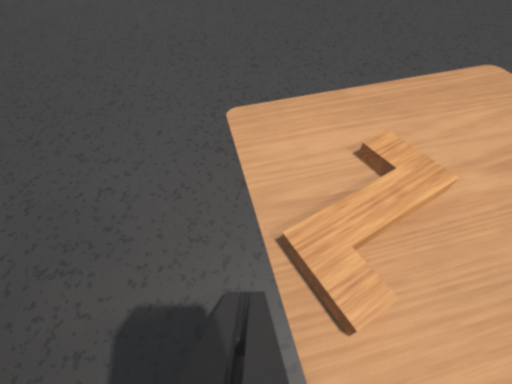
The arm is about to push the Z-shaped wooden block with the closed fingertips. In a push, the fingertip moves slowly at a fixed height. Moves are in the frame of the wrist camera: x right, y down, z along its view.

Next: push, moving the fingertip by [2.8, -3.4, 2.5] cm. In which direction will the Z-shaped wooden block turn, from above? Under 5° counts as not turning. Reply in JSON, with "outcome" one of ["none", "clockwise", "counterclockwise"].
{"outcome": "clockwise"}

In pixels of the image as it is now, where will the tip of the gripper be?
[294, 222]
